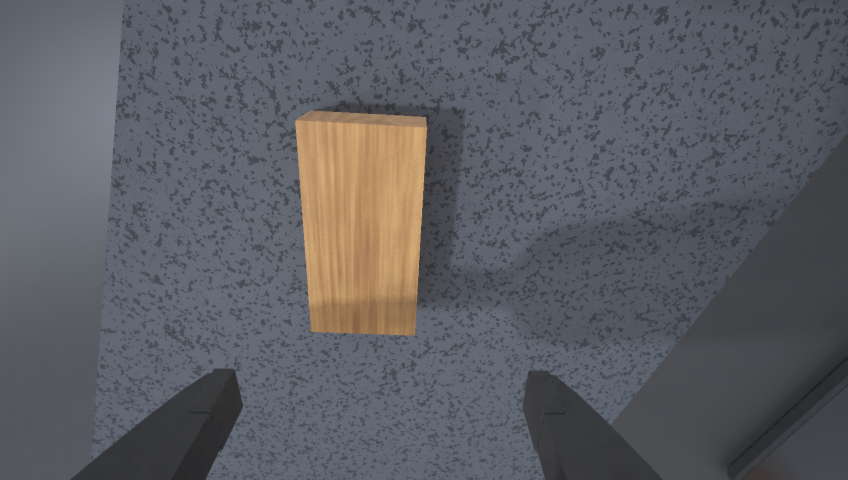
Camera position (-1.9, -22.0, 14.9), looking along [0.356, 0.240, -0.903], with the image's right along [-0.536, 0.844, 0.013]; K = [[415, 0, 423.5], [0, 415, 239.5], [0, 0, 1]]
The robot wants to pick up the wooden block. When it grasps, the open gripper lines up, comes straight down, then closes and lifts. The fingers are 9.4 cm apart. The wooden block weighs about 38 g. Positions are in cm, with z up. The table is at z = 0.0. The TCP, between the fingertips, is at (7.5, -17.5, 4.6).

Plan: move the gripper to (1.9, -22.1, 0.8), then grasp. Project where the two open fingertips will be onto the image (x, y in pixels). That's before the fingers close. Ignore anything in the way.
(216, 143) and (494, 148)

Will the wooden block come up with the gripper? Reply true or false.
true

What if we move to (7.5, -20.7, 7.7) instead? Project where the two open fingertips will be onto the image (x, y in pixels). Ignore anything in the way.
(64, 431) and (451, 432)

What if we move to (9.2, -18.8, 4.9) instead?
(177, 412) and (461, 413)
